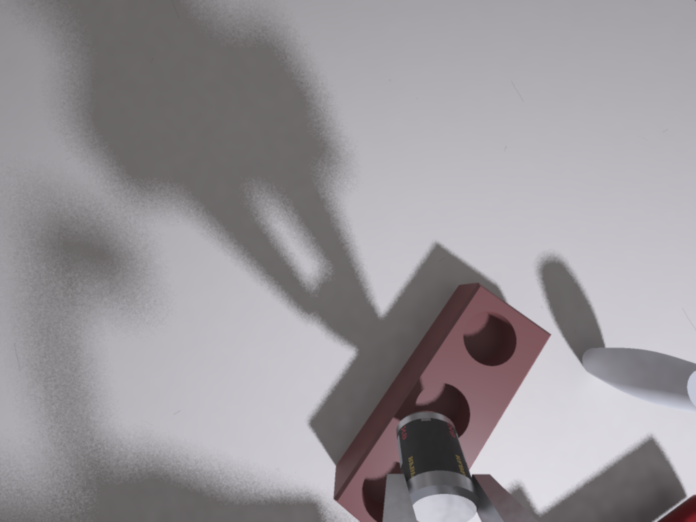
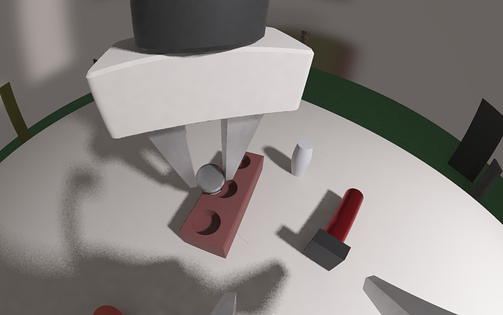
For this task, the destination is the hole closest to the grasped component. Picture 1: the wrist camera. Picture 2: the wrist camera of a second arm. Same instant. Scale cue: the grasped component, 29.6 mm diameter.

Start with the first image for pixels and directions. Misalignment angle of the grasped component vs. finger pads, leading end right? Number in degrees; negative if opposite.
3

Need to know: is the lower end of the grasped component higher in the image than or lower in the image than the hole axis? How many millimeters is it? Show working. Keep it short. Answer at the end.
Leading end at (424, 427), hole at (442, 412)
Gap along the axis ≈ 15.0 mm
Pushed straight in, it lands at (416, 413)
Its miss has a component of 1.7 px toward the bottom of the picture
Scale that way ≈ 1.85 px/mm
Offset = 1.7 / 1.85 = 0.9 mm
=> Lower, 0.9 mm

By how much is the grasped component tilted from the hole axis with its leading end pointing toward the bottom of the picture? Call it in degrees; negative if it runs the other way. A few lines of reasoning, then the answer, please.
Leading end at (424, 427)
30 mm back along its center line: (441, 501)
If it were straight, that would be at (446, 465)
The difference has a component of 44.2 px toward the bottom of the picture
At about 2.75 px/mm, that's 44.2 / 2.75 = 16.1 mm
Its back end leans asin(16.1 / 30) = 32° that way, so its leading end points toward the top of the picture
=> -32

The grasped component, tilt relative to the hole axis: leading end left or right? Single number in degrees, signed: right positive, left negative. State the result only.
3
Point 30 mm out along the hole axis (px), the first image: (466, 441)
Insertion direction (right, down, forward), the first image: [0.00, 0.15, 0.99]
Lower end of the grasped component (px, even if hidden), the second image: (211, 182)
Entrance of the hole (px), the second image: (224, 187)
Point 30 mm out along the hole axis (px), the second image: (223, 170)
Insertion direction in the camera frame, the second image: [-0.05, 0.75, 0.66]
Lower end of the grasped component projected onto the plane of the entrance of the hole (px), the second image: (212, 190)

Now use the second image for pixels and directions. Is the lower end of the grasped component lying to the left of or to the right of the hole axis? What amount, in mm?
Left, 15.0 mm

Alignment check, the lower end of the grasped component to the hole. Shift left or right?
Right

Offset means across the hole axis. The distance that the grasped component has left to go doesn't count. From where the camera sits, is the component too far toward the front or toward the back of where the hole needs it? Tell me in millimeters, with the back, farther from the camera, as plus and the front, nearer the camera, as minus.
-2.8 mm

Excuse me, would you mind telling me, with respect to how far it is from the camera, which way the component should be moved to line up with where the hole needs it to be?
Farther from the camera

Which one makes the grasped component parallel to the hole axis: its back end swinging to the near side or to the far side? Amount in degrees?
Far side, 33 deg
